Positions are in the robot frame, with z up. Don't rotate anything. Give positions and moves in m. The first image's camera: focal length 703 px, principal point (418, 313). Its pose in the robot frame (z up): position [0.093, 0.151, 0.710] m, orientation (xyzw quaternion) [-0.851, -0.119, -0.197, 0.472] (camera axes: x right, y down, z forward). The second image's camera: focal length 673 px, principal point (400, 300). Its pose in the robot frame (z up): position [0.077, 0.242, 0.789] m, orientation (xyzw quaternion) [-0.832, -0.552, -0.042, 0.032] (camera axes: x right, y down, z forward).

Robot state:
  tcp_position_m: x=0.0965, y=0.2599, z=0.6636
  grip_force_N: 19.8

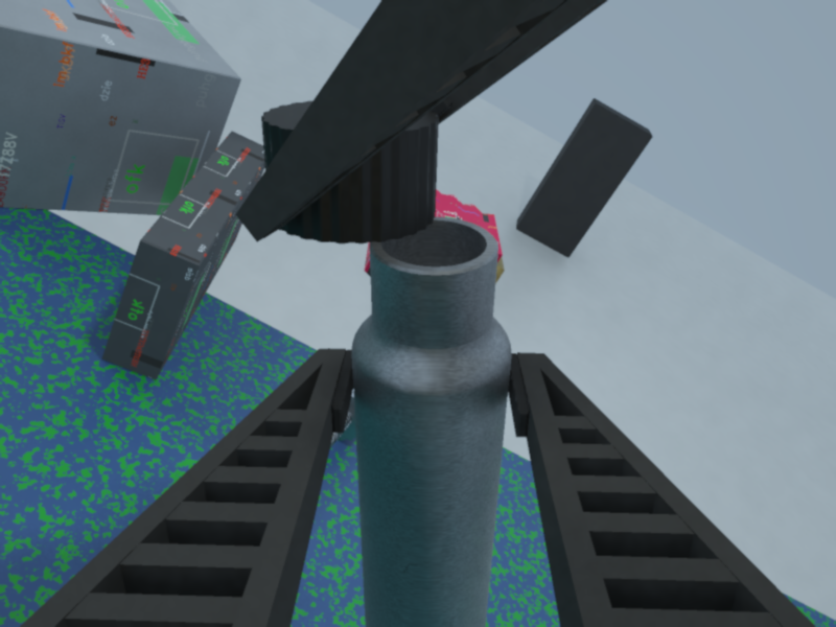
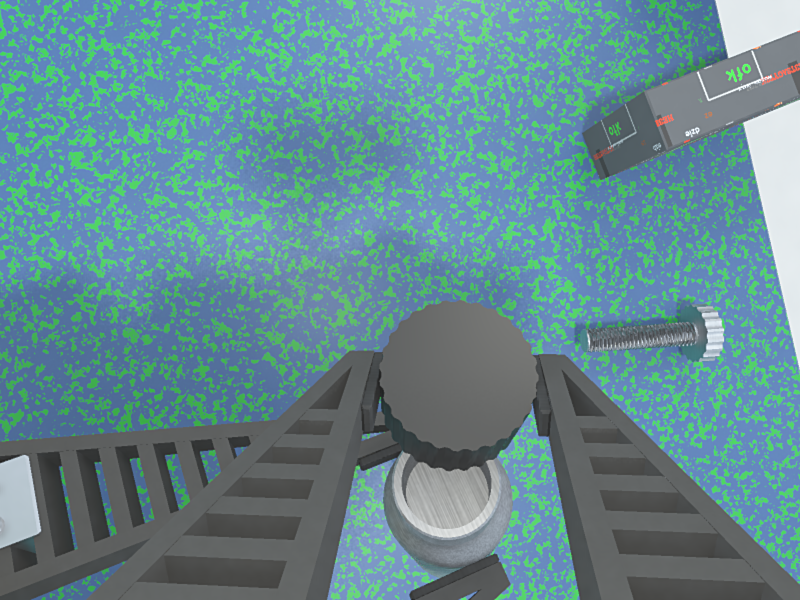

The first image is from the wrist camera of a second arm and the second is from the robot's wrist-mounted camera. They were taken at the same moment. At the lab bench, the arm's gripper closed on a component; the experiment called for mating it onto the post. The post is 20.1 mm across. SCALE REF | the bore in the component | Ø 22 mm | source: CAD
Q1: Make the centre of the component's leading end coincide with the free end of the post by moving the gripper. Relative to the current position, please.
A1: x=0.0125, y=-0.0073, z=0.0046
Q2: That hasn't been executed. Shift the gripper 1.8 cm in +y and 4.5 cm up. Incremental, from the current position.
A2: x=0.0000, y=0.0180, z=0.0450
